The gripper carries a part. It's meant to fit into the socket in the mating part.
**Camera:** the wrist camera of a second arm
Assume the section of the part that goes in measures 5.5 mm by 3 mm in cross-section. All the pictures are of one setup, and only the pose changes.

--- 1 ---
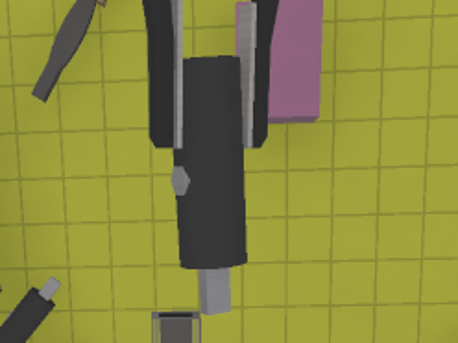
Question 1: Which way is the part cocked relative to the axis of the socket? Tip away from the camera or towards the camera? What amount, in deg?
0.2° away
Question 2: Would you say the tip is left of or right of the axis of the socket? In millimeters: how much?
8 mm right
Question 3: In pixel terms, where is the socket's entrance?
[175, 315]
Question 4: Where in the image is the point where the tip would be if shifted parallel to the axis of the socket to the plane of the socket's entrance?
[215, 313]

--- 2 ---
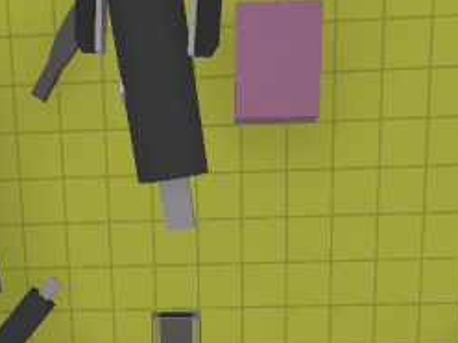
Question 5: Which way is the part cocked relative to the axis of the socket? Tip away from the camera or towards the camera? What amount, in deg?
0.8° away
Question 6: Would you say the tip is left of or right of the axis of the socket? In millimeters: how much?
1 mm right
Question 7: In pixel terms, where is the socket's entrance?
[175, 315]
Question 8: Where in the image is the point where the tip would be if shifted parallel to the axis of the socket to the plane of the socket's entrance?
[182, 313]

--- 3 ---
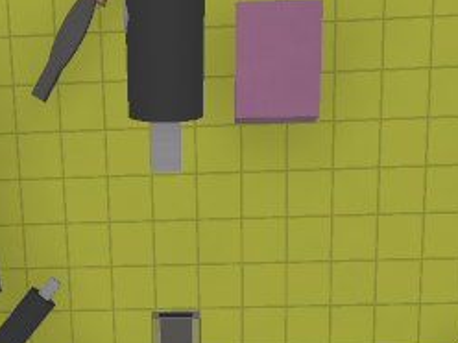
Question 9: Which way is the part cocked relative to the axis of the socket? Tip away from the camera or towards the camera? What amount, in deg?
11.4° away
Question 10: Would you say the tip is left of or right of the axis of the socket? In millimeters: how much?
2 mm left
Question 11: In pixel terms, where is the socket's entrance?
[175, 315]
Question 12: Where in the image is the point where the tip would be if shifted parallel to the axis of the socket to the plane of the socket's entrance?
[168, 316]

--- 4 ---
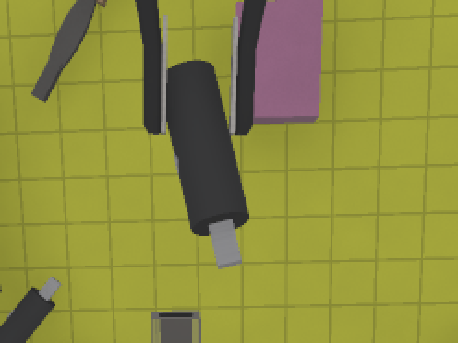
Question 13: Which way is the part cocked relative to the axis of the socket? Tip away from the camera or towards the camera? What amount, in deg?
26.8° towards
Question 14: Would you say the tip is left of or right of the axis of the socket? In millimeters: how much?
11 mm right
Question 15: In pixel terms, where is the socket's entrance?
[175, 315]
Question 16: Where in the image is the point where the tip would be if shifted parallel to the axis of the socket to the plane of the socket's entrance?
[229, 293]

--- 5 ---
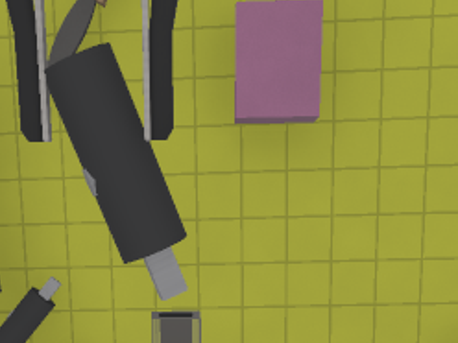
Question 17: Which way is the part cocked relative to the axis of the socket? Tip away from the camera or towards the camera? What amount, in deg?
0.1° away
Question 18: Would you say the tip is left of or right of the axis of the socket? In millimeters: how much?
0 mm
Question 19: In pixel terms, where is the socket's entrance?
[175, 315]
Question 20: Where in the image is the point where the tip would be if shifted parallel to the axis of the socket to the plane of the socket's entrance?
[174, 314]

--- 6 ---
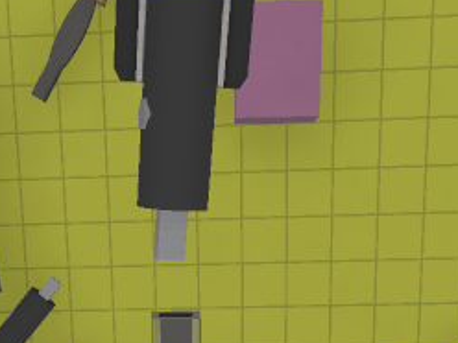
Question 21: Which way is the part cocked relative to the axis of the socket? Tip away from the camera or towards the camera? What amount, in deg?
0.1° towards
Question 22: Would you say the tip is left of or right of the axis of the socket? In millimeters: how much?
1 mm left
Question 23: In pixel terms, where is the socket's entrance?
[175, 315]
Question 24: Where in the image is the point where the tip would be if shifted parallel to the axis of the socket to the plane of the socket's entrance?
[169, 316]

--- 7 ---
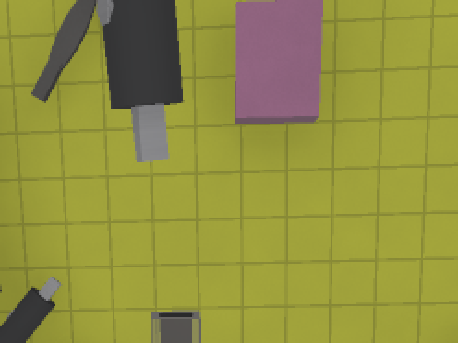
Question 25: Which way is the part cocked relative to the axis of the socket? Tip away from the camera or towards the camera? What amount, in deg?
0.0°
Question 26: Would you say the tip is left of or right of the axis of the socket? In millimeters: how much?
4 mm left
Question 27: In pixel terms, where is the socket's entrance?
[175, 315]
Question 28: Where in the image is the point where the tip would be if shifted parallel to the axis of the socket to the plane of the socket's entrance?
[155, 315]

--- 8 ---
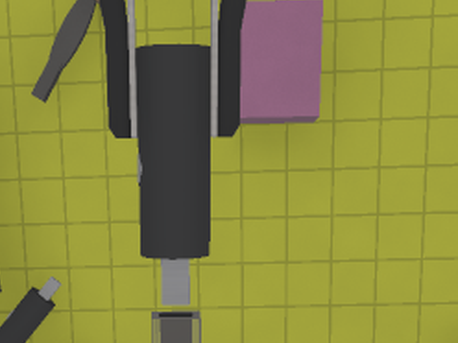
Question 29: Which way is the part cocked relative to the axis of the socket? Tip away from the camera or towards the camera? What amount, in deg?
0.0°
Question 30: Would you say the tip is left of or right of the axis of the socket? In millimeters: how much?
0 mm
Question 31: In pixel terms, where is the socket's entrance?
[175, 315]
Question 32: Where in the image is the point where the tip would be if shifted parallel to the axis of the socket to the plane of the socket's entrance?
[175, 315]
